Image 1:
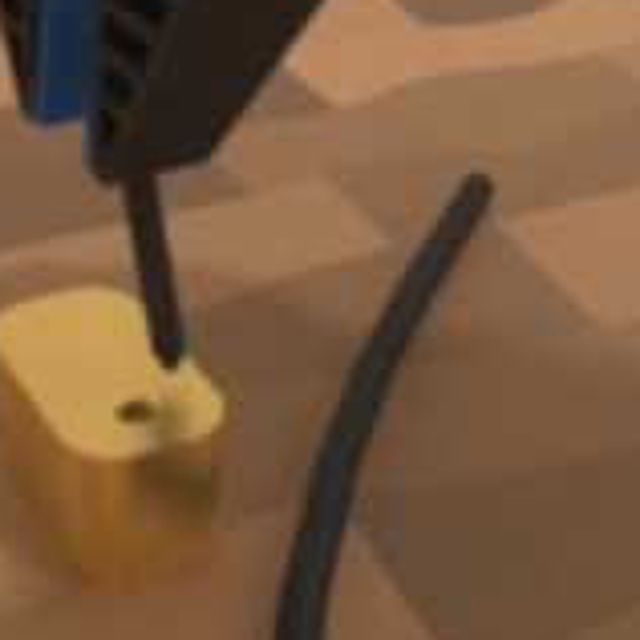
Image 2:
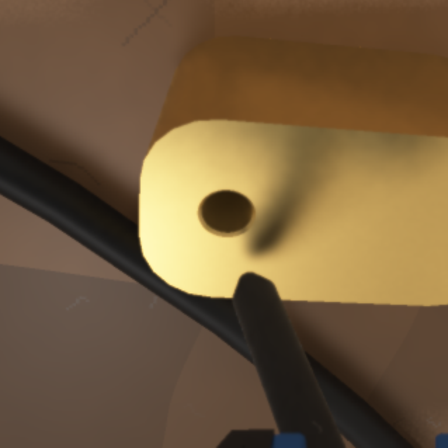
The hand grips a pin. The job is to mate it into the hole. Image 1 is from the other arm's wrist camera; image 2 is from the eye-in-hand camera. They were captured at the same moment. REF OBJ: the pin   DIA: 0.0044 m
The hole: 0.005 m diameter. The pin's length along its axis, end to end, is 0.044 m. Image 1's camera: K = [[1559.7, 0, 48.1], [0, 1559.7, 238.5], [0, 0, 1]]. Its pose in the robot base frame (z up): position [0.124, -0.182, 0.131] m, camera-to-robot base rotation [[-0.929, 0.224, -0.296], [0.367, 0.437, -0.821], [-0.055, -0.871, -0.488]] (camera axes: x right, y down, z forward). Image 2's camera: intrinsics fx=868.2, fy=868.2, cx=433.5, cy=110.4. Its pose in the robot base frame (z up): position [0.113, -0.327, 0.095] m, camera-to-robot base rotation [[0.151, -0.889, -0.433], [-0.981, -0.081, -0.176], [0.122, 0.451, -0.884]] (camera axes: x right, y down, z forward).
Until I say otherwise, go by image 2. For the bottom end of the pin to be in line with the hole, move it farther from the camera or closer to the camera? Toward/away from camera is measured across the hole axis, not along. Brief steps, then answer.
Image 2: tip at [248, 280], hole at [226, 213]
Image 1: tip at [172, 369], hole at [135, 409]
Let g be the gap along the axis, d the offset away from image 2's camera, and s the offset to the right in image 2
s ≈ 2.9 mm
In image 2 it looks 6.2 mm out along the axis: 0.56 g + 0.83 d - 0.02 s = 6.2
In image 1 it looks 4.8 mm out along the axis: 0.81 g + 0.2 d + 0.55 s = 4.8
Solving: g = 2.5 mm, d = 5.8 mm
So: closer

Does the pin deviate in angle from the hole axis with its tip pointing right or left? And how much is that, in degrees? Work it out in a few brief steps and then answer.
Tip at [248, 280]
20 mm back along its center line: [305, 423]
If it were straight, that would be at [231, 435]
The difference has a component of 72.8 px right
At about 12.5 px/mm, that's 72.8 / 12.5 = 5.8 mm
Its rear end leans asin(5.8 / 20) = 17° that way, so its tip points left
So: left, 17°

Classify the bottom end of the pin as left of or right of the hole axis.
right
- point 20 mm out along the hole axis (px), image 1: [131, 266]
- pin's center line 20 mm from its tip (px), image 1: [144, 211]
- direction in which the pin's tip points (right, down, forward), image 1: [0.18, 0.95, 0.23]
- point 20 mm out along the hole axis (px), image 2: [204, 354]
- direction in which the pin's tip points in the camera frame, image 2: [-0.41, -0.43, 0.80]
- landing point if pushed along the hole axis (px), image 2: [249, 265]
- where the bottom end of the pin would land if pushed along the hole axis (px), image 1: [172, 385]
